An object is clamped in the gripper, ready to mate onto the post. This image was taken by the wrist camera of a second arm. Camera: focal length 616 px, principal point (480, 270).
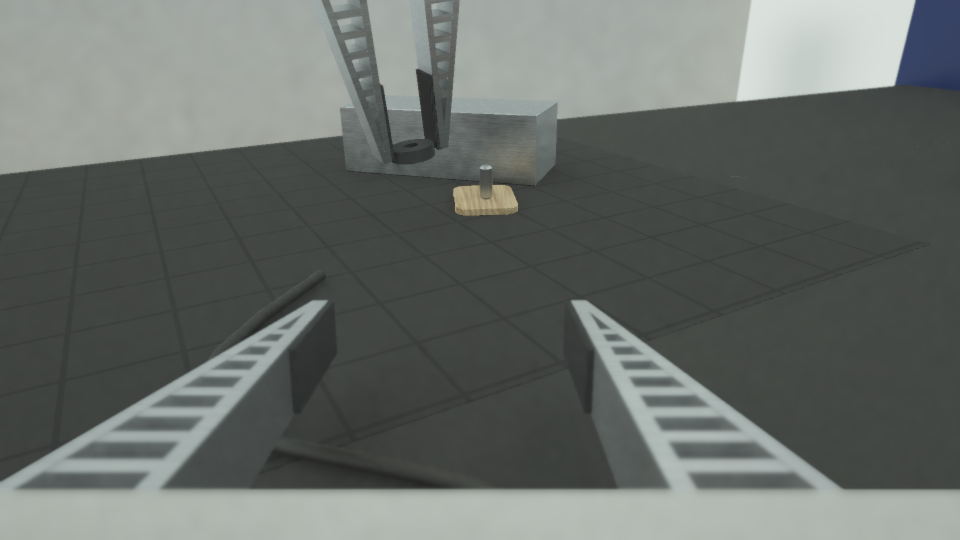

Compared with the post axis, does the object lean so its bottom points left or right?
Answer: right
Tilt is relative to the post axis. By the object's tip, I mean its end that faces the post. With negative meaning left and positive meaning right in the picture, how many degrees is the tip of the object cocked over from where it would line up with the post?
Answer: 7°
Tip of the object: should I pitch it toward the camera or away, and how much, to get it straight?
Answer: Toward, 3°
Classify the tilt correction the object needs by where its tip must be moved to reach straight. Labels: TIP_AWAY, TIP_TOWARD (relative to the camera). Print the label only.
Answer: TIP_TOWARD
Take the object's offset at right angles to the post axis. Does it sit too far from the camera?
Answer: No.
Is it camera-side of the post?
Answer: Yes.
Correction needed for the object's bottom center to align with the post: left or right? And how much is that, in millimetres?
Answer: right, 39 mm
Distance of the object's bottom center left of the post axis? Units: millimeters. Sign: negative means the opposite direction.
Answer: 39
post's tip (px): (485, 165)
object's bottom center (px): (413, 157)
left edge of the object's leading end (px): (390, 160)
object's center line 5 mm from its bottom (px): (411, 148)
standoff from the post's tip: 10 mm
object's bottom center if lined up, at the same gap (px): (485, 147)
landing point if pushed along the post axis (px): (414, 176)
